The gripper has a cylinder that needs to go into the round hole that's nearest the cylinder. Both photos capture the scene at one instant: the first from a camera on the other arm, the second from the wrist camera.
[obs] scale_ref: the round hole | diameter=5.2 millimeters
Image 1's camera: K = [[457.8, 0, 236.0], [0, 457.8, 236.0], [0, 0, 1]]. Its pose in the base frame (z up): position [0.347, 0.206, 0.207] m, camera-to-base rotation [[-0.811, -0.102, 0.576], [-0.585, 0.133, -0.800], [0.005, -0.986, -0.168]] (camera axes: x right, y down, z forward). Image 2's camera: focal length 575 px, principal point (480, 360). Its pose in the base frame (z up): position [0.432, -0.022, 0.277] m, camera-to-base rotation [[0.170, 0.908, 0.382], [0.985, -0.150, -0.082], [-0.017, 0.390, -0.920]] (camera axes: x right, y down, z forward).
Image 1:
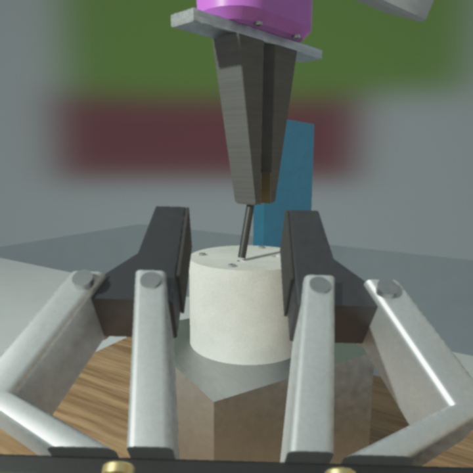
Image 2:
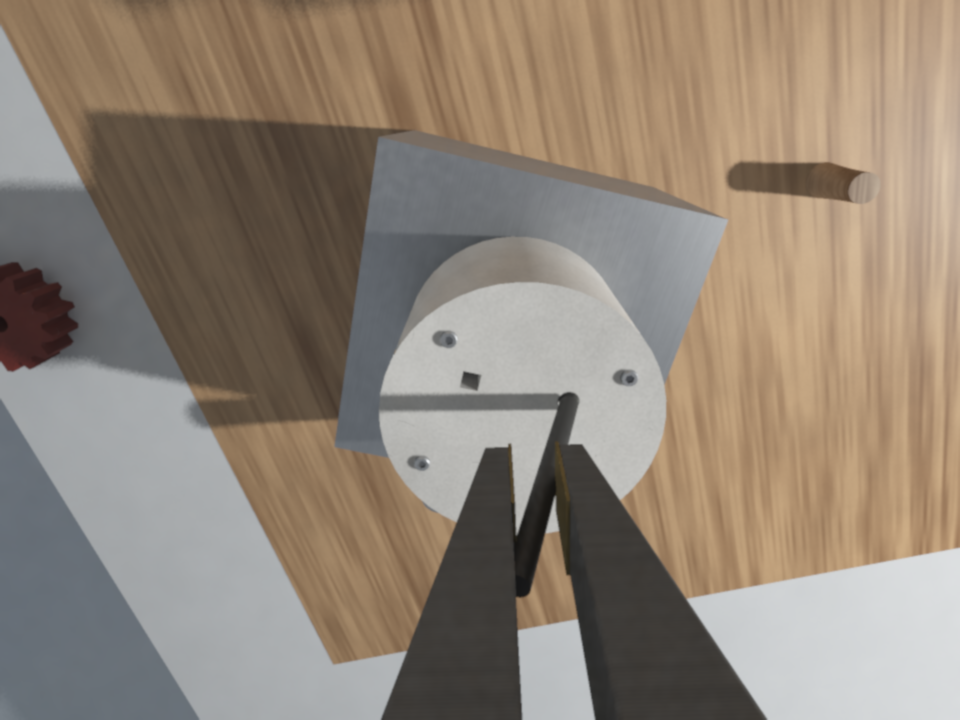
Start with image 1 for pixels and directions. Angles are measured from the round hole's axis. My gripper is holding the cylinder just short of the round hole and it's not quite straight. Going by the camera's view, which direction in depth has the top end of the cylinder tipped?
Away from the camera
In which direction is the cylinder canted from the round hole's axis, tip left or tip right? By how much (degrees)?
left, 9.1°
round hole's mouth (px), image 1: (241, 260)
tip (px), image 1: (241, 257)
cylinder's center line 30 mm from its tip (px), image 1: (249, 208)
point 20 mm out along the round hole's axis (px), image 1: (241, 227)
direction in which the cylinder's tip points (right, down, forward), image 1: [-0.17, 0.99, -0.03]
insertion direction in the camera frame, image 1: [0.00, 0.99, 0.17]
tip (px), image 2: (568, 404)
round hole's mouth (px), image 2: (568, 401)
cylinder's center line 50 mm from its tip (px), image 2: (529, 539)
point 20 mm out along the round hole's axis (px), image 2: (579, 442)
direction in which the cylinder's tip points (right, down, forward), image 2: [0.27, -0.40, 0.87]
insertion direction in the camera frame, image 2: [0.02, -0.39, 0.92]
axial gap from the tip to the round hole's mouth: 2 mm
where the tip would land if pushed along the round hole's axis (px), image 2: (567, 401)
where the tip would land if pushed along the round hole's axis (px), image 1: (241, 260)
